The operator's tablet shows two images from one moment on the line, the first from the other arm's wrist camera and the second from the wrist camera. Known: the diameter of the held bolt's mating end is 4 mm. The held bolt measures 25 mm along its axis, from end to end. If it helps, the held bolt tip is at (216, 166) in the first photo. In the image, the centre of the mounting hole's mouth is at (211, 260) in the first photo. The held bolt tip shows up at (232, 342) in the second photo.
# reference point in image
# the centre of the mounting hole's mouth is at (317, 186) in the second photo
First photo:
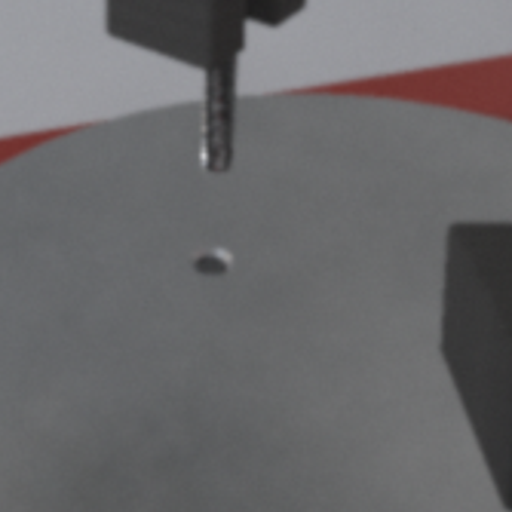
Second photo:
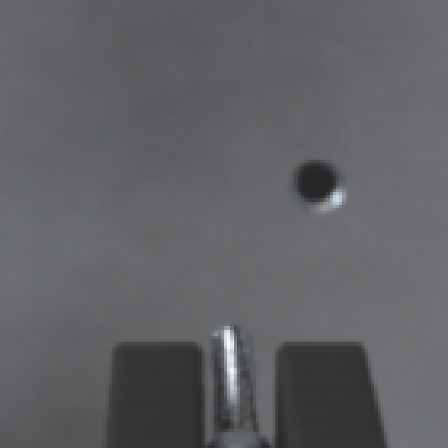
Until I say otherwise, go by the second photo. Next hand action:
Shift the held bolt 10.6 mm right and 5.1 mm towards the camera. Then push it straight in.
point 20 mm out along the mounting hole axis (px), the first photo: (217, 140)
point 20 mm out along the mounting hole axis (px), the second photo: (332, 264)
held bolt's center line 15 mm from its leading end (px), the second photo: (236, 421)
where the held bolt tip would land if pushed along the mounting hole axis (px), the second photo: (226, 242)
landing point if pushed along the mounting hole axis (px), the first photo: (209, 316)
